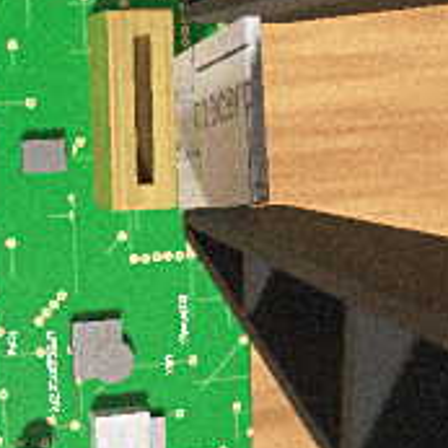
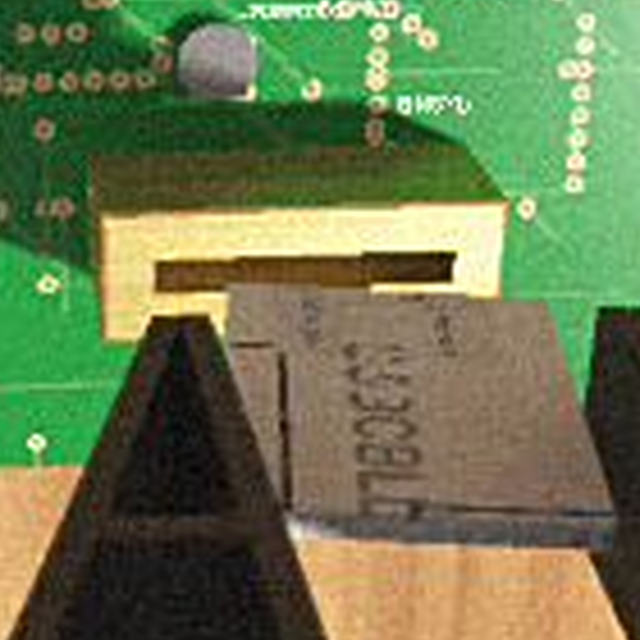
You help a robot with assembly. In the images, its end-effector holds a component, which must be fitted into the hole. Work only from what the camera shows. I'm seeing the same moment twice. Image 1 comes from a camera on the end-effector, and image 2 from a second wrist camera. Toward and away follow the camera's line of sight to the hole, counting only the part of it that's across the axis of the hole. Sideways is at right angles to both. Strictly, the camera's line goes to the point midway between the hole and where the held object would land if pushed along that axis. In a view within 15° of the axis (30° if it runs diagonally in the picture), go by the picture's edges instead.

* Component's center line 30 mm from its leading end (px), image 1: (252, 110)
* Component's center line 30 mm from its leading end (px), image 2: (418, 513)
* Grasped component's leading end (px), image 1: (182, 135)
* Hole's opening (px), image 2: (306, 272)
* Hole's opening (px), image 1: (143, 109)
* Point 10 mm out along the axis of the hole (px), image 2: (329, 325)
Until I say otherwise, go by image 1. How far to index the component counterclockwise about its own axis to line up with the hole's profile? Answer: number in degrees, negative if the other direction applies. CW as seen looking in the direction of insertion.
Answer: 1
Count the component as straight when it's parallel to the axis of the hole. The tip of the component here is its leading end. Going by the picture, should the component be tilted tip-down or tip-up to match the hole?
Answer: tip-up
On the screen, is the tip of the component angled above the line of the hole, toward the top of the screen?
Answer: No
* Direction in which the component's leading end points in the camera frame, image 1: [-0.29, 0.08, 0.95]
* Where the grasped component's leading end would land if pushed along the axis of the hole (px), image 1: (159, 132)
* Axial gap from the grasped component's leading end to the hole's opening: 11.9 mm
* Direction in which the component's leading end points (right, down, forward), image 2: [0.14, -0.46, 0.88]
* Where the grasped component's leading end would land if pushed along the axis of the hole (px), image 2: (354, 239)
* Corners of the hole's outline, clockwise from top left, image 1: (132, 34), (150, 33), (154, 184), (136, 185)
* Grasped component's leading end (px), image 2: (385, 301)
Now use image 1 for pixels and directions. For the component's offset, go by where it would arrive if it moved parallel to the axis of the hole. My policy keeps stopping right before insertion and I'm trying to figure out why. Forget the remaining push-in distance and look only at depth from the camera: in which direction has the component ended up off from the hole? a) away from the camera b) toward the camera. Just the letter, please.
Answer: a
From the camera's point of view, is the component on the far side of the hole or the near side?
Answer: The far side
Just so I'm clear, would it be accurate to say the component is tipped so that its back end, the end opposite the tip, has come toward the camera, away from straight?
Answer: Yes
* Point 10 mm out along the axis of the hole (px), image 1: (161, 110)
